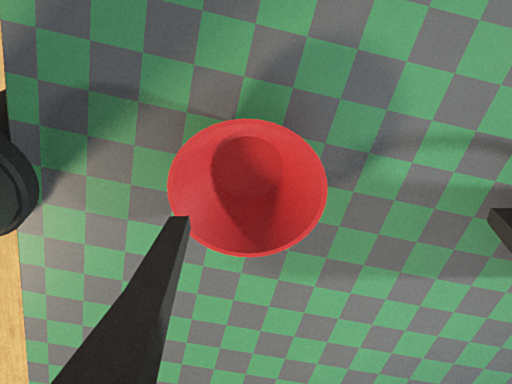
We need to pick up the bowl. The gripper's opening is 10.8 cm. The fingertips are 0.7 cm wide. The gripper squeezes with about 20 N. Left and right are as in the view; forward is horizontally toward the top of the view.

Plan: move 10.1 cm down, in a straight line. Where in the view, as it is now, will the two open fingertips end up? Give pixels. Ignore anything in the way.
(216, 122) and (404, 116)

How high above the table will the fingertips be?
5.0 cm

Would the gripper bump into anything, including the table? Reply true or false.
false

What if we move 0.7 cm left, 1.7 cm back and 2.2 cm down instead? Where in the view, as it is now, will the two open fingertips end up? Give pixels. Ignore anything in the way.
(183, 224) and (435, 218)

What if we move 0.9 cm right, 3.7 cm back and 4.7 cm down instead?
(226, 228) and (440, 223)

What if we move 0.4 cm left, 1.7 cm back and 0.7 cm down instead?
(186, 247) and (458, 241)

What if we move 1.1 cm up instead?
(185, 239) and (504, 232)

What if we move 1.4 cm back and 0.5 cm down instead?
(194, 243) and (472, 237)

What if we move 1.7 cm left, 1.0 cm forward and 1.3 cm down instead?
(149, 180) and (434, 172)

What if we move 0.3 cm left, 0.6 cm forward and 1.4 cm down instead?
(186, 187) and (467, 180)

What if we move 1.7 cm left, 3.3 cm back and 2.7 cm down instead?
(169, 247) and (403, 241)
